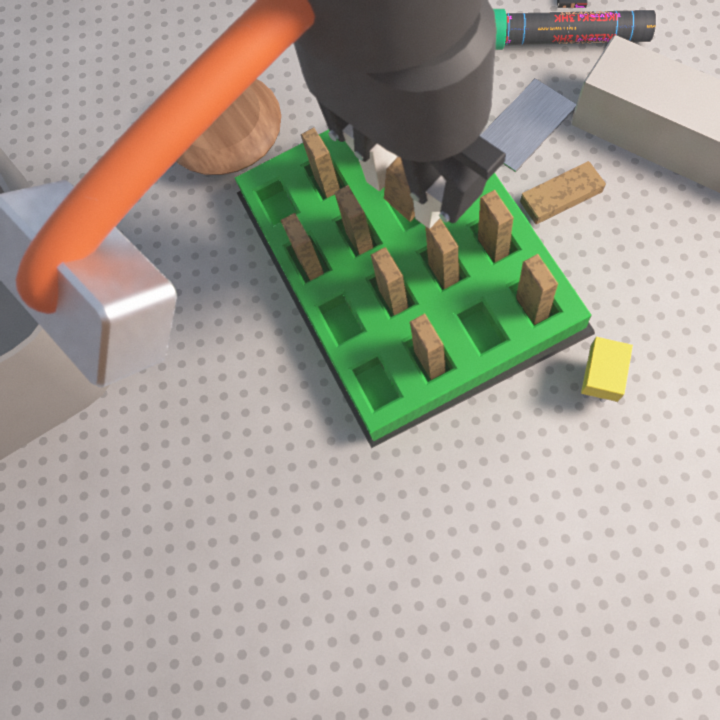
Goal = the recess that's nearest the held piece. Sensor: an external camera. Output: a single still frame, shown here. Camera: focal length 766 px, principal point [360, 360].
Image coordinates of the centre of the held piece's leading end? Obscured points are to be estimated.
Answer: [402, 204]
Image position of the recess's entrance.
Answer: [406, 205]
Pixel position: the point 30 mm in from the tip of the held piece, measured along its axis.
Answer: [405, 183]
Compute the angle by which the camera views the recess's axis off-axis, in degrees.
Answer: 30°
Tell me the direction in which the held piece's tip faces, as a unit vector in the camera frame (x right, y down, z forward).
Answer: [0.00, 0.10, 1.00]
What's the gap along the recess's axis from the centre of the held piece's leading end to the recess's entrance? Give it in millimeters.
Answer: 22 mm
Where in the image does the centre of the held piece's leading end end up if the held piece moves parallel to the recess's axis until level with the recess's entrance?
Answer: [405, 227]
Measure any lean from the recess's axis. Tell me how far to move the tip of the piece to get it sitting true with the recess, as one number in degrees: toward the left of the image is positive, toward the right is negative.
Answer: -5°
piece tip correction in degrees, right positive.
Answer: 5
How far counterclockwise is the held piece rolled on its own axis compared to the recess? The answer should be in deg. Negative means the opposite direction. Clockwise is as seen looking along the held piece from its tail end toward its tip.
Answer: 20
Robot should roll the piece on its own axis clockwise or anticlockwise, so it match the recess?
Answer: clockwise
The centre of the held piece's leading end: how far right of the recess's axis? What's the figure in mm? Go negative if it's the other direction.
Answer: -2
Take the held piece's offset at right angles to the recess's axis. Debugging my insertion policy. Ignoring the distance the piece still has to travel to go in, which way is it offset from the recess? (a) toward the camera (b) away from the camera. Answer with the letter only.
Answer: a
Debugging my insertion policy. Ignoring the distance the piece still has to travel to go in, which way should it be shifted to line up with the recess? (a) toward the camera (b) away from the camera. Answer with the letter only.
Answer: b
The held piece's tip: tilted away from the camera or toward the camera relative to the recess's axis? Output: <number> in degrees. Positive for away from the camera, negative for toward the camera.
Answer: 13
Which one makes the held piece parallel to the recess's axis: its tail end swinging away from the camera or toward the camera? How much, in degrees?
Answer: away, 13°
